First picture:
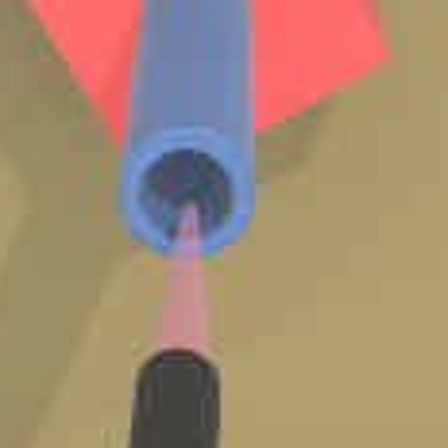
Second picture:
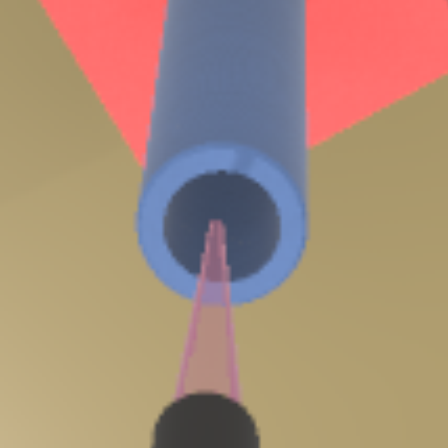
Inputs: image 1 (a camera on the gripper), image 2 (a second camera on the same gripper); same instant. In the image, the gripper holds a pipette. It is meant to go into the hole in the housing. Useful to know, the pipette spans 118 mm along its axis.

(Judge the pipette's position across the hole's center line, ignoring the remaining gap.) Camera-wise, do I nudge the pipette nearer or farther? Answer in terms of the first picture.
nearer
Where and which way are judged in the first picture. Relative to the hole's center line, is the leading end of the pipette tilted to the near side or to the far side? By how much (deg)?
0°
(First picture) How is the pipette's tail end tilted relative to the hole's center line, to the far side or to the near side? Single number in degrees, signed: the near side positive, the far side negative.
0
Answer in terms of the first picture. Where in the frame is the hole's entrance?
[186, 195]
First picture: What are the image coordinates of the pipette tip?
[190, 207]
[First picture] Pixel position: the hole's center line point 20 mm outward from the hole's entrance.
[182, 268]
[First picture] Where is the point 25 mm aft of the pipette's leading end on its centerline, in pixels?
[183, 304]
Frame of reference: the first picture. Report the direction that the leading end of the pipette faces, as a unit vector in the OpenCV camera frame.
[0.01, -0.54, 0.84]
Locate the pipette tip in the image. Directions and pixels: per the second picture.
[216, 225]
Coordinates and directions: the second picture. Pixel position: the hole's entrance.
[222, 227]
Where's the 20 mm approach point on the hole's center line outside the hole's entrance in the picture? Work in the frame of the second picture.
[216, 319]
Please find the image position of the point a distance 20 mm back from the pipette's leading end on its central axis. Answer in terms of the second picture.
[211, 316]
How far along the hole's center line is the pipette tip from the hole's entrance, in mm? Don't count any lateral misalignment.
1.5 mm
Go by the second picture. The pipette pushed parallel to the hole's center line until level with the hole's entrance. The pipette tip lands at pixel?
[216, 219]
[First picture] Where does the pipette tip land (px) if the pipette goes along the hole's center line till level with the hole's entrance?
[190, 201]
